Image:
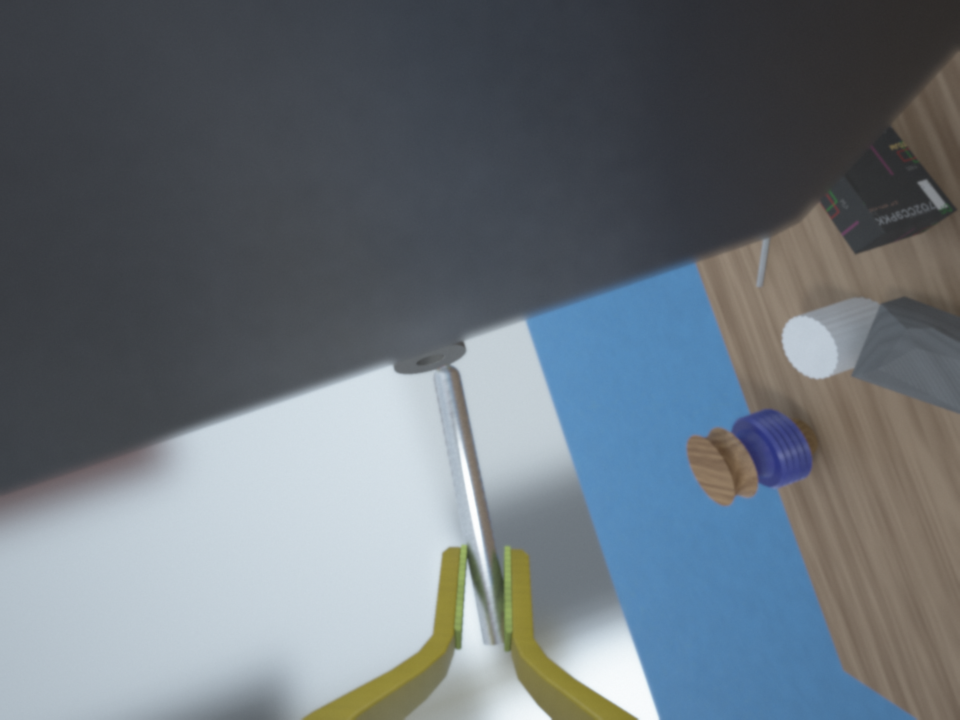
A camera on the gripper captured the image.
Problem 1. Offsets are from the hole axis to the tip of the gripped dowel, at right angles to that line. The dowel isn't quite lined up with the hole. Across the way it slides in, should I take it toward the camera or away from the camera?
away
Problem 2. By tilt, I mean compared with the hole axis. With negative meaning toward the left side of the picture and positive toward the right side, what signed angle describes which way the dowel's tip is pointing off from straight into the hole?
+5°
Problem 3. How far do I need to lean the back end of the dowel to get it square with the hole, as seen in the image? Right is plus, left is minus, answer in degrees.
5°
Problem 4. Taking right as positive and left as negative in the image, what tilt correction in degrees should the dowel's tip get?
-5°
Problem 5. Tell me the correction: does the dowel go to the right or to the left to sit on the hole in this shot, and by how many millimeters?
To the left, 3.0 millimeters
